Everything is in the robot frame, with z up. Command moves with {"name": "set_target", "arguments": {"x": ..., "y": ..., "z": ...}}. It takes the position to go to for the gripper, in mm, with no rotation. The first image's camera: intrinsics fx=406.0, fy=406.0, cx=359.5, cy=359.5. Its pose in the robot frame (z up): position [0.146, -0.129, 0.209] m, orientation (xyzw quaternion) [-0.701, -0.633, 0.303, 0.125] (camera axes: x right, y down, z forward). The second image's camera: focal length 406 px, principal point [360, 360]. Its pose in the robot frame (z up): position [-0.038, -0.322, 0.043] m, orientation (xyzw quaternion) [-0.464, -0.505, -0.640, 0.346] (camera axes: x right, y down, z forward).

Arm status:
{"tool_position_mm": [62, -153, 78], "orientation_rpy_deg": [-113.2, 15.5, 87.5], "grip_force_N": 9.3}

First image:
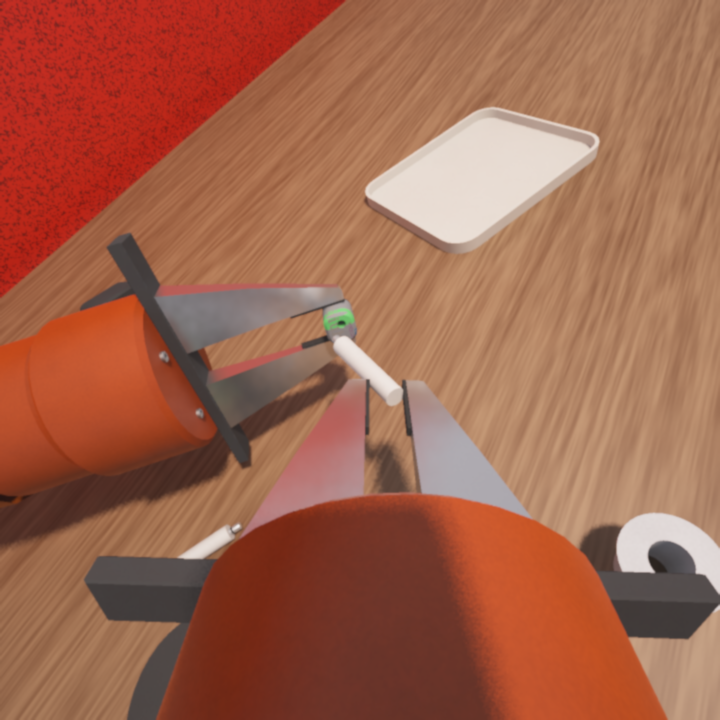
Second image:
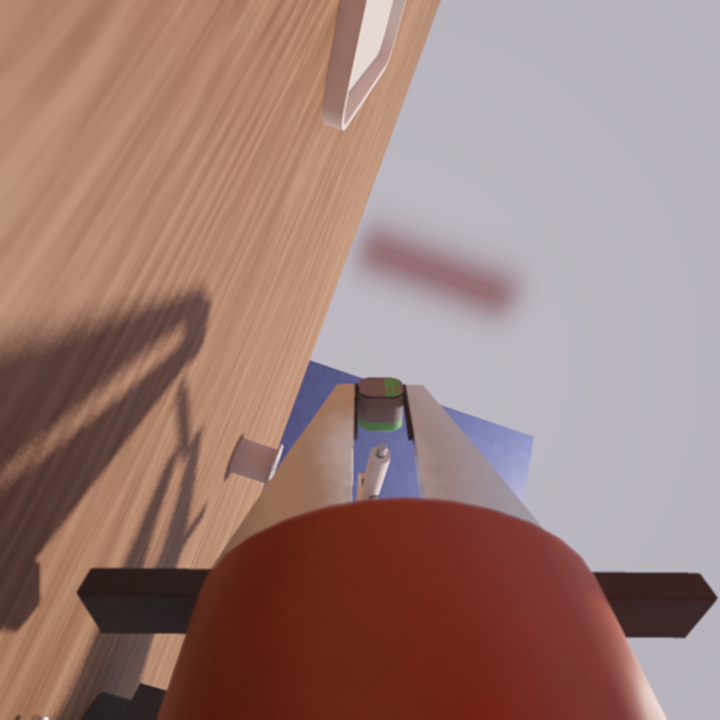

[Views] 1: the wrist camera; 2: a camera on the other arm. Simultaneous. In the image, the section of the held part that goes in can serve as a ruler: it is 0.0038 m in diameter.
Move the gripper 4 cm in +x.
{"name": "set_target", "arguments": {"x": 102, "y": -153, "z": 78}}
